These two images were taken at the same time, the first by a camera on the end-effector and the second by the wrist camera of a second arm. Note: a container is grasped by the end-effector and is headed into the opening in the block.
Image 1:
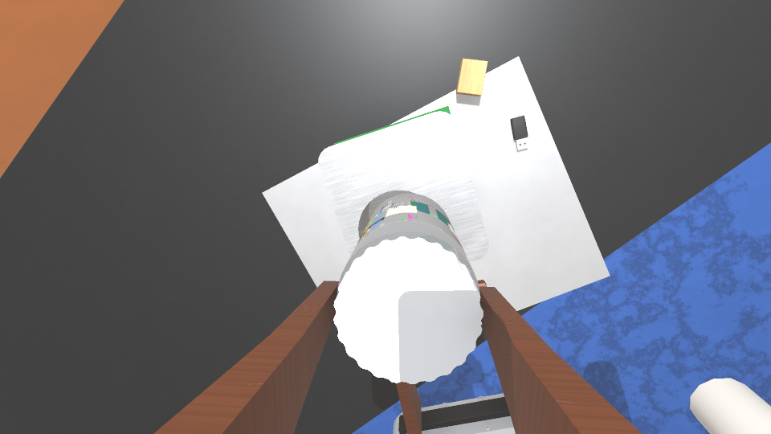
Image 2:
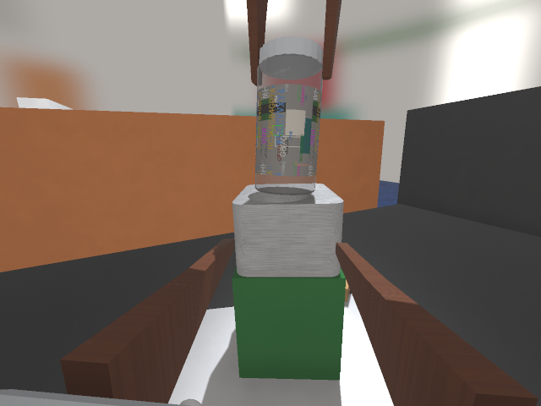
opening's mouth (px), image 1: (399, 231)
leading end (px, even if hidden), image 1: (409, 234)
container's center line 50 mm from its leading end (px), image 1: (408, 256)
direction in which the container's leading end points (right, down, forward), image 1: [0.07, -0.19, 0.98]
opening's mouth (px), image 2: (277, 195)
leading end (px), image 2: (284, 190)
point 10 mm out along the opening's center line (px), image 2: (277, 185)
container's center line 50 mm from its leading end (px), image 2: (287, 138)
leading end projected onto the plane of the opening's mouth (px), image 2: (284, 195)
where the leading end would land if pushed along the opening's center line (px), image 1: (409, 231)

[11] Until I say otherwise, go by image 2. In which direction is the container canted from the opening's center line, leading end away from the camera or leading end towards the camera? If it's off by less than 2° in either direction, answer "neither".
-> towards

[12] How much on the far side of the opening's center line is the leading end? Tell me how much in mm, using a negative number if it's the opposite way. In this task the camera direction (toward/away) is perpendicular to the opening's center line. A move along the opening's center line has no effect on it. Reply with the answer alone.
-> -2
